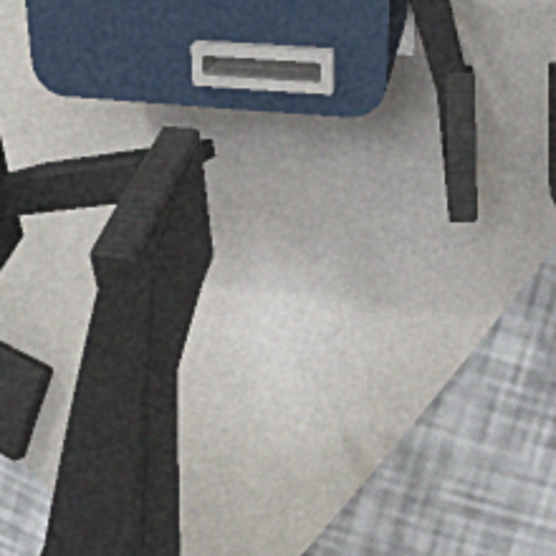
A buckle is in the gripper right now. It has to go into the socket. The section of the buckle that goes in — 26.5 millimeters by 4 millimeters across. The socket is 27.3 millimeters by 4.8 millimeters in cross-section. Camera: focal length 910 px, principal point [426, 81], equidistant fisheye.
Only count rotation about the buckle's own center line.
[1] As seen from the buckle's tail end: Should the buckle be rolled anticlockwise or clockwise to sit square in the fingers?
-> Clockwise
